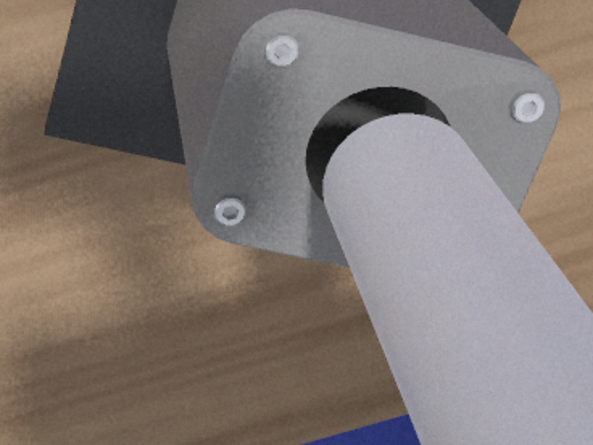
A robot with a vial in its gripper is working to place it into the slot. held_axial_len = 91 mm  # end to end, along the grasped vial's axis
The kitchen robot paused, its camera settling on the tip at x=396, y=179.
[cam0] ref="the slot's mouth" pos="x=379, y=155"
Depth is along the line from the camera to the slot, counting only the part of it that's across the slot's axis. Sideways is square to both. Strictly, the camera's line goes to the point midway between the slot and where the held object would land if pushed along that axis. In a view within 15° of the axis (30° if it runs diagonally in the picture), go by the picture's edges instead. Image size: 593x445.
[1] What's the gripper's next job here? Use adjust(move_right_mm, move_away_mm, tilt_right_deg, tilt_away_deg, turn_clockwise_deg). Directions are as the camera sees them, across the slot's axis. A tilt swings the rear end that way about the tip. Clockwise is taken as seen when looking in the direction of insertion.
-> adjust(-0.4, -0.1, 0, 0, 0)
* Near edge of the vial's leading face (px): x=367, y=126
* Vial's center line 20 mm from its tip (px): x=446, y=268
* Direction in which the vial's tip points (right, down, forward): [-0.04, -0.36, 0.93]
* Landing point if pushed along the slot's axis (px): x=382, y=154
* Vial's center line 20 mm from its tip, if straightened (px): x=446, y=268
